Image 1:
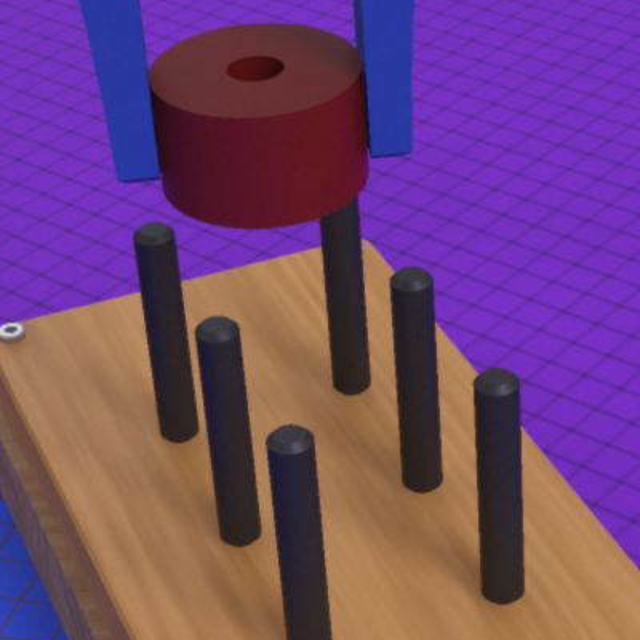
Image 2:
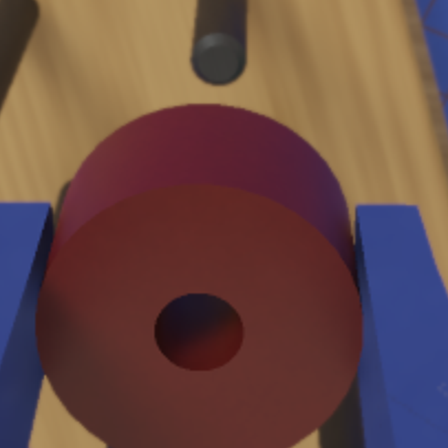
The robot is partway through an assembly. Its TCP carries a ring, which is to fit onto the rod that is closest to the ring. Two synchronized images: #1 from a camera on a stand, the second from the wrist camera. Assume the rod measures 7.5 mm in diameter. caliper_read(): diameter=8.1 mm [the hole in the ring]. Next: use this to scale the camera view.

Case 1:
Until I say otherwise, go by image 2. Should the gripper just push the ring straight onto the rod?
Yes. It's lined up and straight, so guide it straight on.
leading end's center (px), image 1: (265, 178)
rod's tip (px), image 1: (289, 434)
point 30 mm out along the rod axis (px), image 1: (273, 267)
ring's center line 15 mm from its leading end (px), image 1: (256, 83)
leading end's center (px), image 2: (205, 235)
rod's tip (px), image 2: (218, 63)
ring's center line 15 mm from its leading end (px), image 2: (200, 318)
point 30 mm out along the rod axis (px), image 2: (211, 167)
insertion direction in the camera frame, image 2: [0.01, -0.29, 0.96]
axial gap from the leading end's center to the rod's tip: 44.8 mm
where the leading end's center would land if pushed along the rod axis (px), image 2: (216, 64)
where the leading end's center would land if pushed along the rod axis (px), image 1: (290, 433)
